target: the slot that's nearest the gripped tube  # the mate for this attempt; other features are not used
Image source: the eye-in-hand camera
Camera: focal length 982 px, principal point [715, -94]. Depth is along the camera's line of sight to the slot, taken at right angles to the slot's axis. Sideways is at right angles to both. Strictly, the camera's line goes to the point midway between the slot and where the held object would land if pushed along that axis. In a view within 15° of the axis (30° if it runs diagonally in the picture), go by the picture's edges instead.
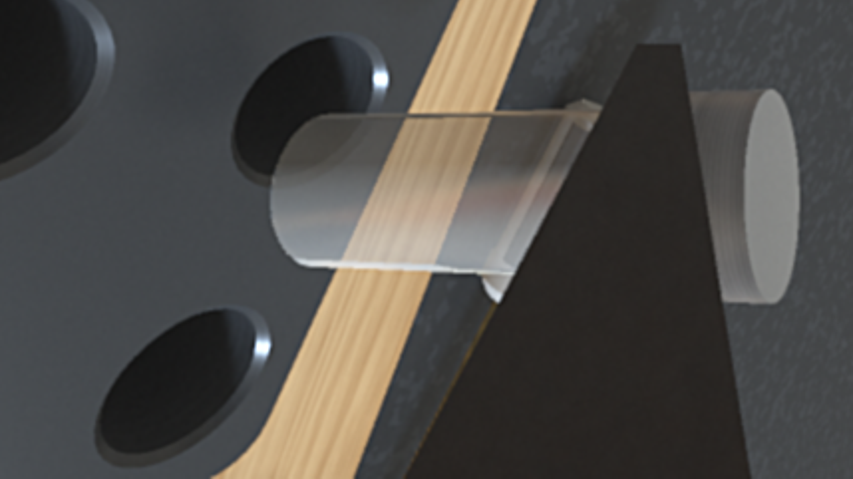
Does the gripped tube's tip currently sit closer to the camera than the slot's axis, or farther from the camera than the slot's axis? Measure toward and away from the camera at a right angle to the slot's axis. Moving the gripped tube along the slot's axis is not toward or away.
Closer

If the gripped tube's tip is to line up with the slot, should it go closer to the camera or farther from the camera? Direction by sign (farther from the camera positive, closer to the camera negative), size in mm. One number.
5.2

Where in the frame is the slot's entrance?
[314, 110]

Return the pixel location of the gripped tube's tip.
[318, 188]

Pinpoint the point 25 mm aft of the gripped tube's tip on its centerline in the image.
[494, 190]

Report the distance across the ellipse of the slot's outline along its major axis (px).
166

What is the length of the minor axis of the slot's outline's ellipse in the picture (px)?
108

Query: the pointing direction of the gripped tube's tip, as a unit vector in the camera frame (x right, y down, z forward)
[-0.95, 0.08, 0.31]

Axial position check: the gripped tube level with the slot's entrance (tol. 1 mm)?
No

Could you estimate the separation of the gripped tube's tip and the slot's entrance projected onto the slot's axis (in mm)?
14.9

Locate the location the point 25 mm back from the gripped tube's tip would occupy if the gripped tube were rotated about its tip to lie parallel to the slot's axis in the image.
[448, 295]

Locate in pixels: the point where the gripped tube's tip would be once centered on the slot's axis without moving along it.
[379, 159]

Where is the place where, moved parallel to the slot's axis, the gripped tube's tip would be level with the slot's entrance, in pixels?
[253, 134]
